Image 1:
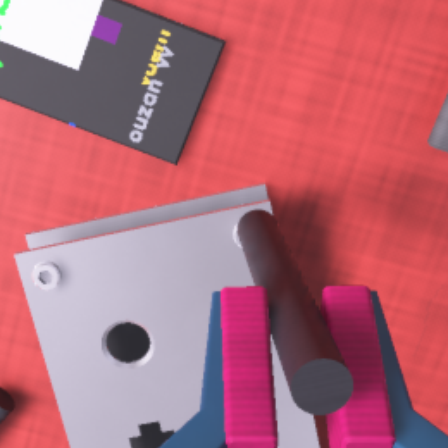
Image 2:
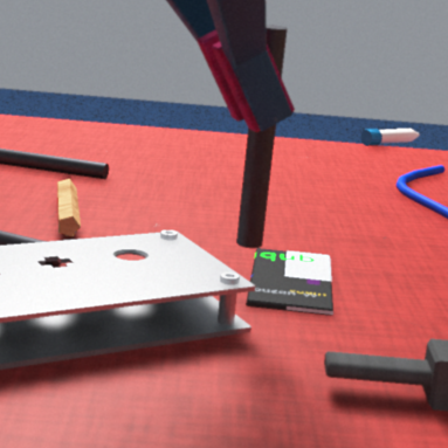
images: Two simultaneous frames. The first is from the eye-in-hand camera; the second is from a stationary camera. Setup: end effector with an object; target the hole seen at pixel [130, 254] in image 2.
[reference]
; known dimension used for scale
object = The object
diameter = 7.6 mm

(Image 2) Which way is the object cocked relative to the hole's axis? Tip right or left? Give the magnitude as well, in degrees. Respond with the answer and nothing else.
1° left

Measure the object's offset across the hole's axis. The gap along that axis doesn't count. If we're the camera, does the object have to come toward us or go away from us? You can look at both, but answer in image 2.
away from us

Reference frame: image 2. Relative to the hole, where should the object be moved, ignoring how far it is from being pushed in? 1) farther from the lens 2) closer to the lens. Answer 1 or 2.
1

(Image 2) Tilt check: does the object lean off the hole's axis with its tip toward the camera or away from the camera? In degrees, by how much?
3° away

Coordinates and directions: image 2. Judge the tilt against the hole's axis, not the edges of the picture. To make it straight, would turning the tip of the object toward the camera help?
Yes
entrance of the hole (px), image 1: [127, 344]
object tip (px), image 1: [257, 229]
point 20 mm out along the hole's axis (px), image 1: [120, 390]
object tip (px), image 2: [249, 243]
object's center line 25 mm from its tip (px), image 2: [258, 159]
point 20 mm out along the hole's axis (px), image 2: [134, 191]
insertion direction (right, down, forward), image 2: [-0.09, 0.96, 0.27]
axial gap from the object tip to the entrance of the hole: 11.8 mm
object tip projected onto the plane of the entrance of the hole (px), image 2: [245, 282]
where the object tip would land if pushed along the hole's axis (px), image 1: [253, 210]

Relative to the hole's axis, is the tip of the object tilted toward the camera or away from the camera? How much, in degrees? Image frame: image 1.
0°
